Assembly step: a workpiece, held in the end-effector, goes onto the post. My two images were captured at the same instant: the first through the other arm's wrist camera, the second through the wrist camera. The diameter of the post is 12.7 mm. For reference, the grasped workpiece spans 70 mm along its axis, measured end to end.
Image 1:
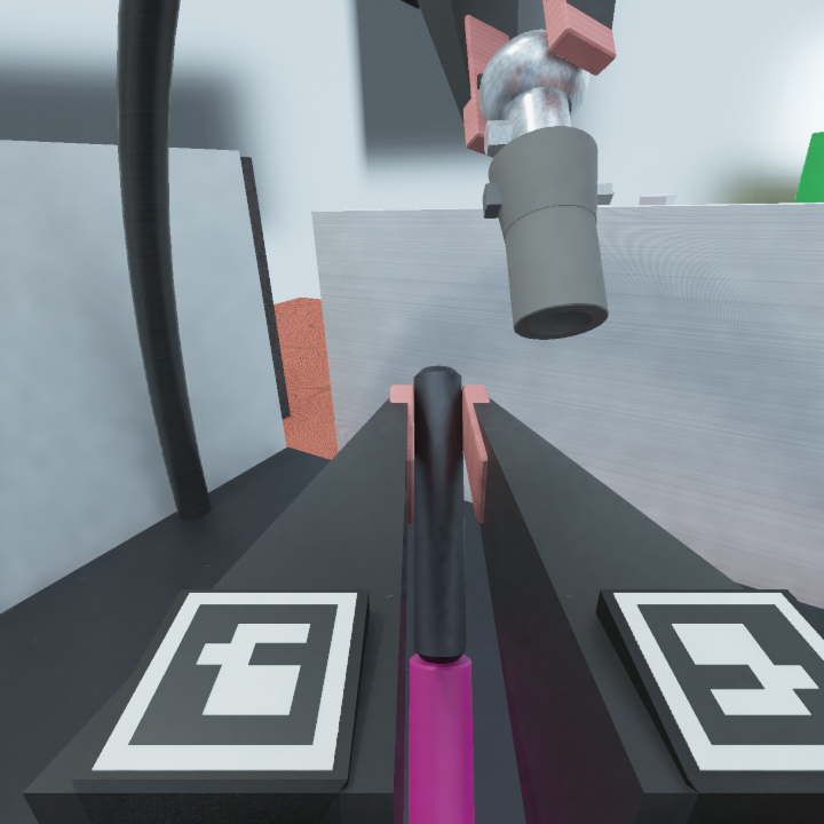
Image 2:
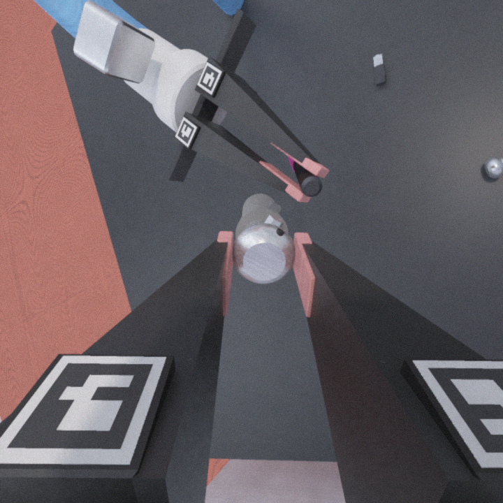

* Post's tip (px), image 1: (437, 370)
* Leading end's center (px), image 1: (560, 323)
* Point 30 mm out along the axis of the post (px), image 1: (436, 264)
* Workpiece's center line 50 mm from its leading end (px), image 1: (537, 132)
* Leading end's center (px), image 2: (259, 210)
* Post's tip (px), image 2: (312, 187)
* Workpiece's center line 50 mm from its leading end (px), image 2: (262, 242)
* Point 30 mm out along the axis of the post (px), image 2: (319, 202)
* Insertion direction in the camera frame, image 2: [0.04, -0.45, 0.89]
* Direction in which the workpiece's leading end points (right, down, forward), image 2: [0.00, -0.42, 0.91]
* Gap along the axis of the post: 5.1 mm
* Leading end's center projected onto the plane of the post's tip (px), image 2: (259, 207)
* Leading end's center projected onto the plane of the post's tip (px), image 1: (561, 345)
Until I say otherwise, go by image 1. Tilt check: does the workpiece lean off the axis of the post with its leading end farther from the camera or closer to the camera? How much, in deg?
Closer, 1 degree
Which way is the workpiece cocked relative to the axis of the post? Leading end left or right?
Right
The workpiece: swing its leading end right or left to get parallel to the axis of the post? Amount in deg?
Left, 3 degrees
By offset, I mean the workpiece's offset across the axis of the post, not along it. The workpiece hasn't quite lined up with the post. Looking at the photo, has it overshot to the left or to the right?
It has overshot to the right.
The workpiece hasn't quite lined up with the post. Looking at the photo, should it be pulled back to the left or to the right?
It should be pulled back to the left.
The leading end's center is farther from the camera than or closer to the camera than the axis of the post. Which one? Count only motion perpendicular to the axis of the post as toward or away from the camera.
Closer
